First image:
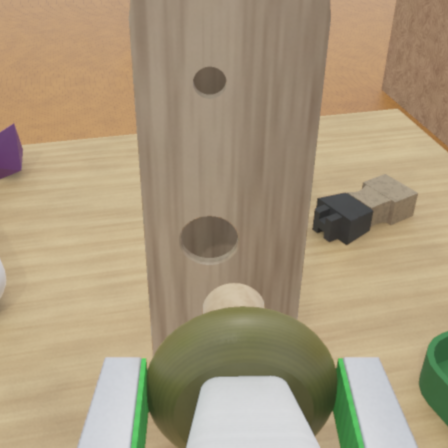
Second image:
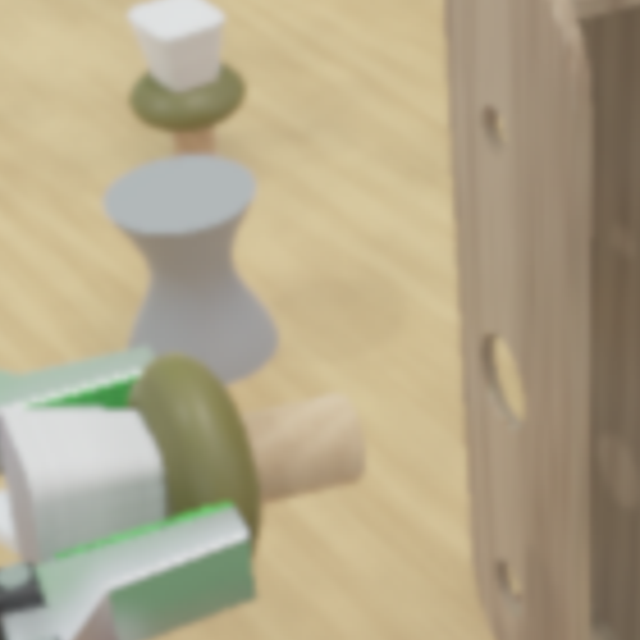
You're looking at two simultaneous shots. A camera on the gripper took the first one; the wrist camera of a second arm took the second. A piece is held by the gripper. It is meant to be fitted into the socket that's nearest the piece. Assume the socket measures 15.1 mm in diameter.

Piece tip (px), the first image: (233, 307)
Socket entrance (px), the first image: (209, 240)
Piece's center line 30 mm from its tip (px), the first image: (243, 410)
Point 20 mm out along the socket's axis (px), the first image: (209, 292)
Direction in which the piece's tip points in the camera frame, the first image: [-0.02, -0.47, 0.88]
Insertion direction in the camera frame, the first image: [0.00, -0.55, 0.83]
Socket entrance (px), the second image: (501, 381)
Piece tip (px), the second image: (349, 437)
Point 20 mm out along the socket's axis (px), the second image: (382, 416)
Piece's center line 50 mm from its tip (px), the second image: (21, 511)
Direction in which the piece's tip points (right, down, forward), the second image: [0.93, -0.21, 0.29]
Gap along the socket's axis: 27.3 mm
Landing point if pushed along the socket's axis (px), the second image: (515, 388)
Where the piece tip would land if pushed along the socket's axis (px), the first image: (229, 234)

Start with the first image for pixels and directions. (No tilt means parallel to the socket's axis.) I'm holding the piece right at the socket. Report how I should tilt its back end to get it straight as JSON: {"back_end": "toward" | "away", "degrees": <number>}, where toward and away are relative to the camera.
{"back_end": "away", "degrees": 5.5}

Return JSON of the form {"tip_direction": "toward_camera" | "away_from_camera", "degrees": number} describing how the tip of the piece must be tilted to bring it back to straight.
{"tip_direction": "toward_camera", "degrees": 5.5}

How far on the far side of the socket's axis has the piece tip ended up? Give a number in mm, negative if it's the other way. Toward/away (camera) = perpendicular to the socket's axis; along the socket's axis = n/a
-1.8

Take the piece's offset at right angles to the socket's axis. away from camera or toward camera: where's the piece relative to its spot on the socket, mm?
toward camera, 1.8 mm

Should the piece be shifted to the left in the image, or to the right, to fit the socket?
It should be shifted to the left.

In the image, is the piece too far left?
No

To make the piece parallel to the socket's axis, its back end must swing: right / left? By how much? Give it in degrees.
Left, 1.4°

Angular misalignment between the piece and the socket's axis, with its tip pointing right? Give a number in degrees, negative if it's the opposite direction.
-1.4
